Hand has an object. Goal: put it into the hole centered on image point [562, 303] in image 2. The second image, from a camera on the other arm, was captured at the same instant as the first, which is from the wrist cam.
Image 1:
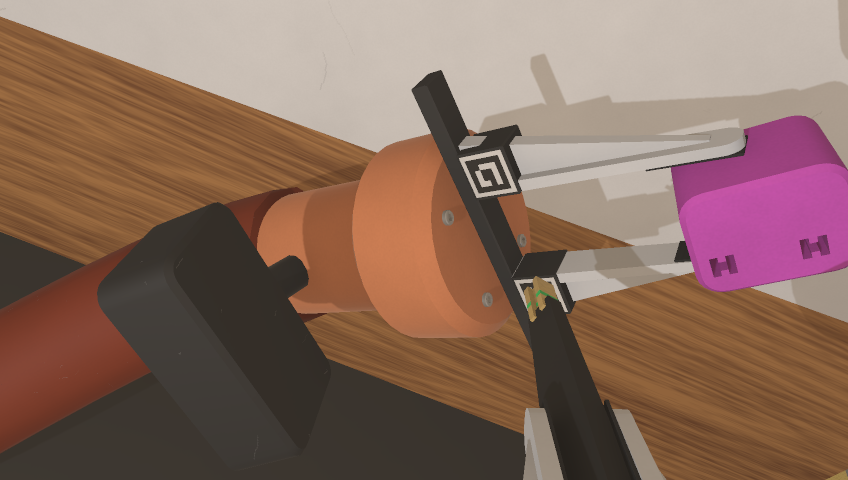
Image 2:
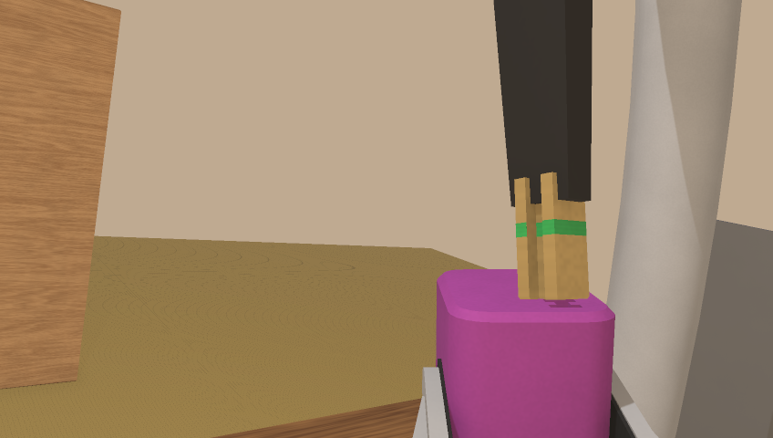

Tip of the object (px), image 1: (538, 287)
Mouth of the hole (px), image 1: (723, 266)
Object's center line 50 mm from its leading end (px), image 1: (573, 422)
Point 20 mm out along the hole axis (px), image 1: (735, 314)
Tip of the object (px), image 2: (553, 298)
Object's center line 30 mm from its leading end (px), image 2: (543, 44)
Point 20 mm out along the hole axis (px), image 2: (566, 198)
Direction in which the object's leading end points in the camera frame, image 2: [0.01, 0.99, -0.11]
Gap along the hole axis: 0.0127 m
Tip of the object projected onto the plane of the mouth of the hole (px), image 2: (549, 405)
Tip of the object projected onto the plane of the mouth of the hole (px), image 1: (542, 260)
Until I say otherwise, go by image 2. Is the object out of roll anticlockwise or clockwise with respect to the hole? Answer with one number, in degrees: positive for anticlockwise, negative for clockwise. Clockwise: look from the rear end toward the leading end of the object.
35
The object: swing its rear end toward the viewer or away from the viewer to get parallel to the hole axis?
Toward
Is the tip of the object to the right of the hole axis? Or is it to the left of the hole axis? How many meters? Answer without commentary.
Left, 0.0012 m
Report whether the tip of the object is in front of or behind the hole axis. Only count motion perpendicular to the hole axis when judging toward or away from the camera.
In front
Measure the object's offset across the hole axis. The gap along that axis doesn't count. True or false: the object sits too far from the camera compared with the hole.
False
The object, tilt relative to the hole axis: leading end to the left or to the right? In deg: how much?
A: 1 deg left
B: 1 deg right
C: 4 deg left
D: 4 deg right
D
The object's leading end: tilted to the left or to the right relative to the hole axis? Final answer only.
Right
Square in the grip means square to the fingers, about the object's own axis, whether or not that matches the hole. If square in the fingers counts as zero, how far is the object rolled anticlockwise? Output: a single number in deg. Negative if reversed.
-30
